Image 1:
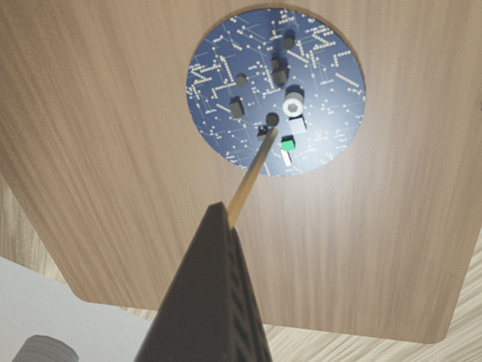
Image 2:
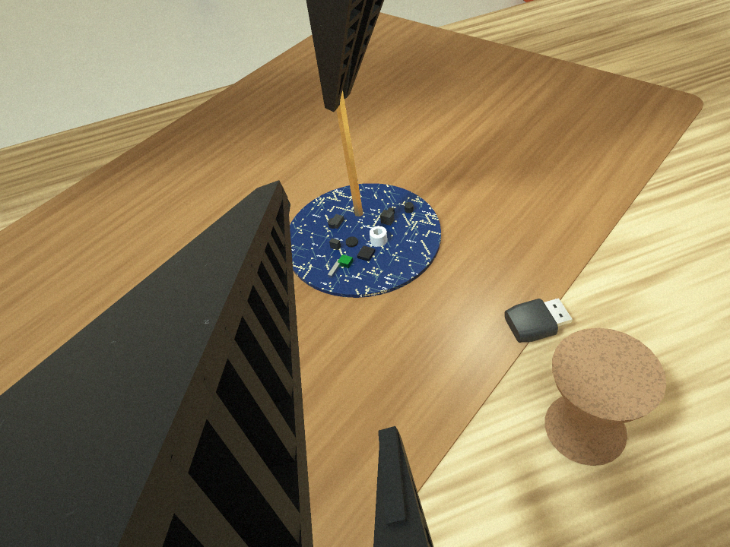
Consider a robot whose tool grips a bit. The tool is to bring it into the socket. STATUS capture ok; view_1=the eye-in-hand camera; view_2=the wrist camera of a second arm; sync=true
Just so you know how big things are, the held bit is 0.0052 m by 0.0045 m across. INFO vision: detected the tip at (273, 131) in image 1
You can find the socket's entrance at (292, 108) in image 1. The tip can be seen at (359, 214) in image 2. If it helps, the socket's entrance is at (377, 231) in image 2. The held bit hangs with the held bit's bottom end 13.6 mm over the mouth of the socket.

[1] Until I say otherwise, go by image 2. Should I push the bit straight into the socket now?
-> Not yet. Swing the bit's tail end 5° closer to the camera, pivoting on its tip. Move the bit 9 mm right and 2 mm closer to the camera. Then push it straight in.
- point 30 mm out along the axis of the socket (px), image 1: (284, 139)
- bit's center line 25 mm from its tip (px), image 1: (260, 158)
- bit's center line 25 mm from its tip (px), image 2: (352, 176)
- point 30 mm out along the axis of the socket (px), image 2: (373, 191)
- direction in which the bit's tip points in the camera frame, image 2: [0.13, 0.72, 0.68]
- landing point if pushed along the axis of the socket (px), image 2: (361, 231)
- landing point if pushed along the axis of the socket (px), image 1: (277, 117)
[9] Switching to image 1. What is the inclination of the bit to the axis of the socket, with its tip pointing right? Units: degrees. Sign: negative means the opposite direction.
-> 5
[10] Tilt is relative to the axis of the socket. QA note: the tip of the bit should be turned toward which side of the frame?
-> Left
